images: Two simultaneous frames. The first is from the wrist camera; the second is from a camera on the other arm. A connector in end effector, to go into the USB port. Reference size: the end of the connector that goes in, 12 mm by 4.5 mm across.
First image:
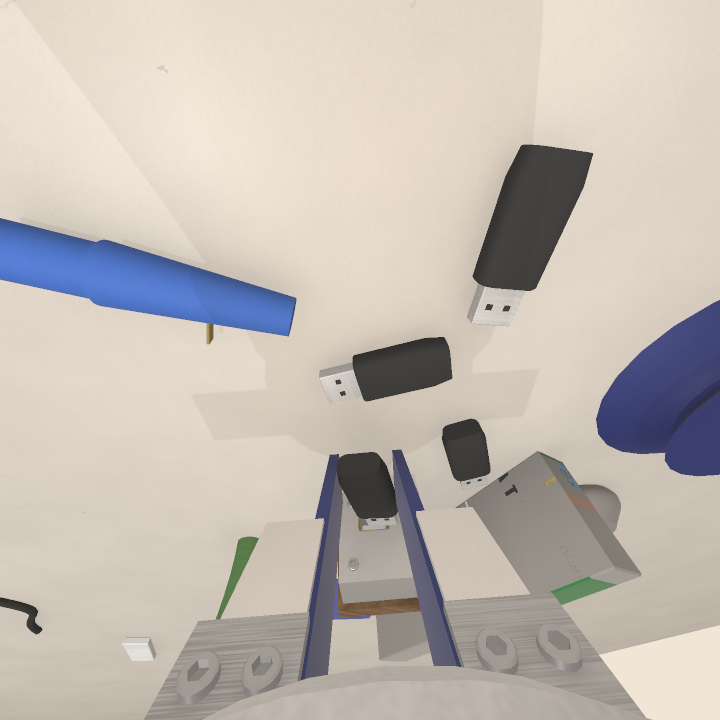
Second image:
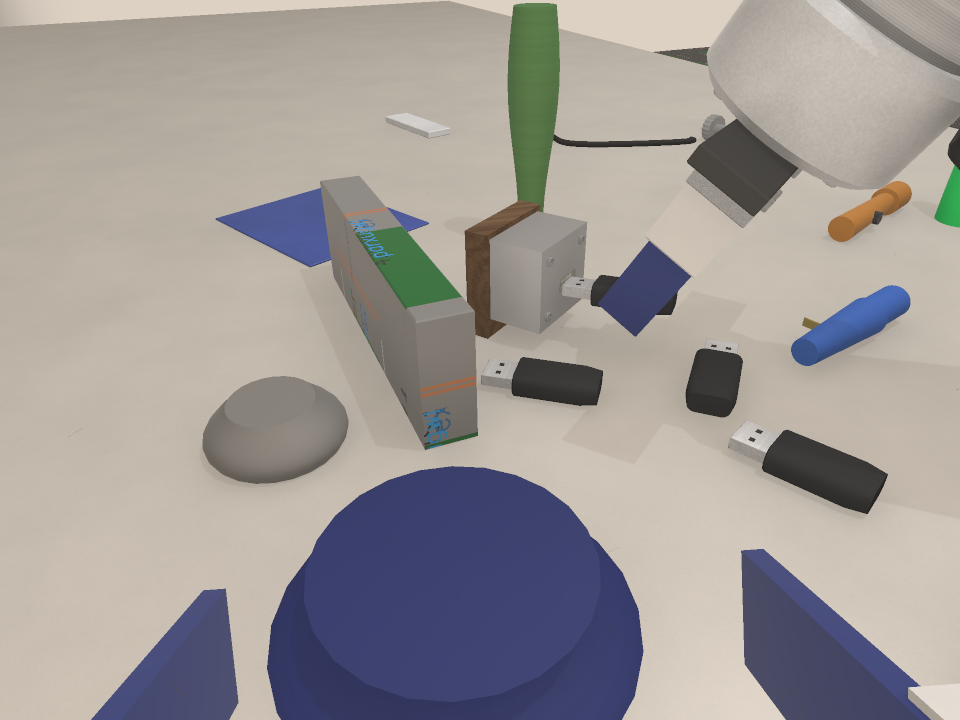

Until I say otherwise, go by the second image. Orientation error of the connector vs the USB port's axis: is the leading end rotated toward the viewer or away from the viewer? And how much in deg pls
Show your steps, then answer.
Leading end at [565, 285]
30 mm back along its center line: [641, 296]
If it were straight, that would be at [636, 304]
The difference has a component of 4.4 px away from the viewer
At about 0.84 px/mm, that's 4.4 / 0.84 = 5.2 mm
Its rear end leans asin(5.2 / 30) = 10° that way, so its leading end points toward the viewer
Answer: 10° toward
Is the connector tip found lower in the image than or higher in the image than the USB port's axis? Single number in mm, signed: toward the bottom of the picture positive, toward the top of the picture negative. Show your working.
Leading end at [565, 285], USB port at [567, 280]
Gap along the axis ≈ 1.4 mm
Pushed straight in, it lands at [562, 284]
Its miss has a component of 5.6 px toward the bottom of the picture
Scale that way ≈ 2.53 px/mm
Offset = 5.6 / 2.53 = 2.2 mm
Answer: +2.2
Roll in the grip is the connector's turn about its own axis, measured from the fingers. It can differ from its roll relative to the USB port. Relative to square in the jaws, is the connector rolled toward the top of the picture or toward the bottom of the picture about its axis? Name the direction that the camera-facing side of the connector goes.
Up
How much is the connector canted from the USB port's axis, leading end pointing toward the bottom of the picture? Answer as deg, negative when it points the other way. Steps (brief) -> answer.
Leading end at [565, 285]
30 mm back along its center line: [641, 296]
If it were straight, that would be at [636, 304]
The difference has a component of 9.5 px toward the top of the picture
At about 2.67 px/mm, that's 9.5 / 2.67 = 3.6 mm
Its rear end leans asin(3.6 / 30) = 7° that way, so its leading end points toward the bottom of the picture
Answer: +7
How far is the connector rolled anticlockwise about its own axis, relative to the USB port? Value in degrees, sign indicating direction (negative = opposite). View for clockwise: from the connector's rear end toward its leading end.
-7
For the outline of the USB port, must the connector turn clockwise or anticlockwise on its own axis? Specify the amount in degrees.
7° anticlockwise
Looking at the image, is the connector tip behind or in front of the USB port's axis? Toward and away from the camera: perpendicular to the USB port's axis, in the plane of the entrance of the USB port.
In front
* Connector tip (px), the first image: [383, 520]
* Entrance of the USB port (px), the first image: [373, 523]
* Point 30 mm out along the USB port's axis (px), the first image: [373, 482]
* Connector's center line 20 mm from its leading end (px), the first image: [372, 496]
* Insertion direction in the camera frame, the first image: [0.03, 0.80, 0.59]
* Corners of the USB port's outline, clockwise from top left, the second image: [560, 280], [575, 269], [574, 280], [559, 291]
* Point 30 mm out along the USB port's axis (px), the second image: [637, 298]
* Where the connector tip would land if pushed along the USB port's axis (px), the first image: [383, 521]
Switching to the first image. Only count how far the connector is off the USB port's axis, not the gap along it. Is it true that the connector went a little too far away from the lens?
Yes
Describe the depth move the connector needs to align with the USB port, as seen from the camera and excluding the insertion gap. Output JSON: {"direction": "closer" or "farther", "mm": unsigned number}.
{"direction": "closer", "mm": 0.8}
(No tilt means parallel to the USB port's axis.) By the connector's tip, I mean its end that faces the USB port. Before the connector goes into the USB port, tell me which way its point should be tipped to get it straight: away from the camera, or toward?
Toward
